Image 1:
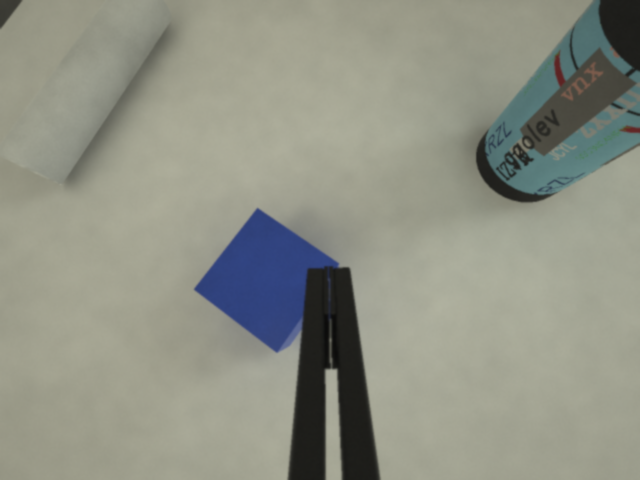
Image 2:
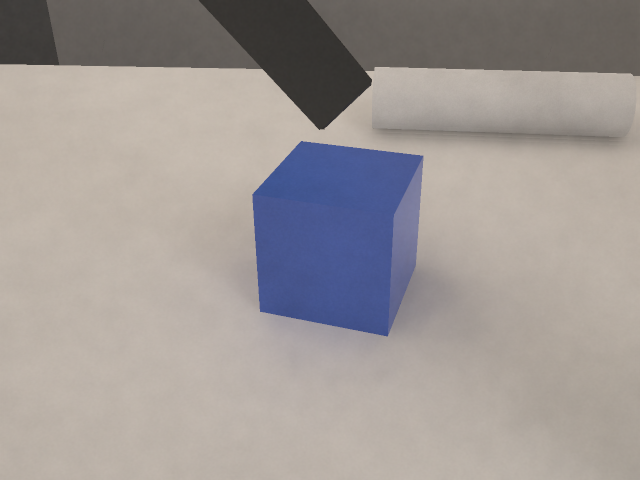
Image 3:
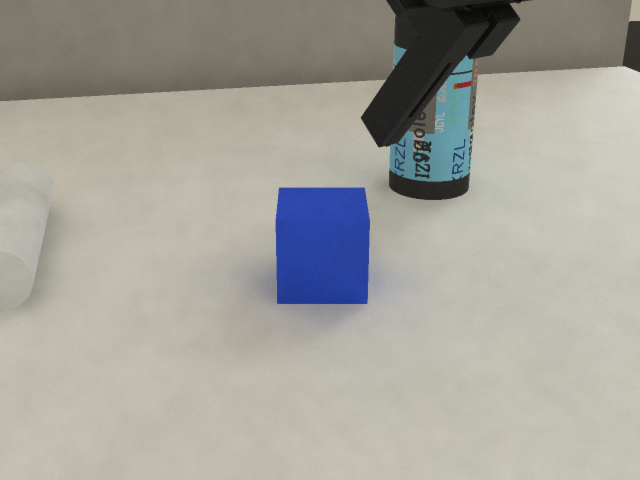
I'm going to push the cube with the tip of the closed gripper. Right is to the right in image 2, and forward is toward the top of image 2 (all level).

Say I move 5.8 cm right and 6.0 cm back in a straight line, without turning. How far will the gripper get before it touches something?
All the way
